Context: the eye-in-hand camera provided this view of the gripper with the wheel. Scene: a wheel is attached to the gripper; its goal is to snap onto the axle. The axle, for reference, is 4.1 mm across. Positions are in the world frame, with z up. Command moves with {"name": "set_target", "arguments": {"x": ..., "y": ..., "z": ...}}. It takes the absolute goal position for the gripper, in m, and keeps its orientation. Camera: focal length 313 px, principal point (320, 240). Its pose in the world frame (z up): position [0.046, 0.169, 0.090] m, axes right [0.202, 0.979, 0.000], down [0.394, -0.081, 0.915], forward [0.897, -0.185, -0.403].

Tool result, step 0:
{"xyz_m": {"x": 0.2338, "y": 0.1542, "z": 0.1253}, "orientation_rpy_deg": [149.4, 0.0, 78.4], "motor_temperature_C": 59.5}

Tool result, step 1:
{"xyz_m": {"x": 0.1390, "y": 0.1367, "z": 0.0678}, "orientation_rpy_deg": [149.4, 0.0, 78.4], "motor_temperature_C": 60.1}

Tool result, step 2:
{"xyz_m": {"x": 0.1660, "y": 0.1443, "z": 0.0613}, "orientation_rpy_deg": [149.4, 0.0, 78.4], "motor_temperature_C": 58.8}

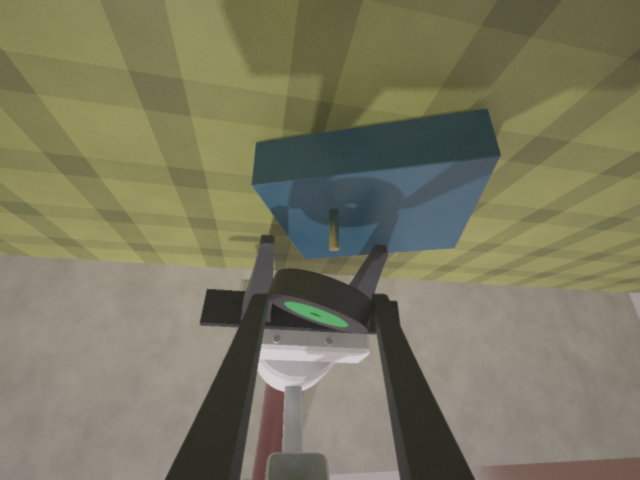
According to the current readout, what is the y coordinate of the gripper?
0.1443 m
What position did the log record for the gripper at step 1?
{"x": 0.1390, "y": 0.1367, "z": 0.0678}
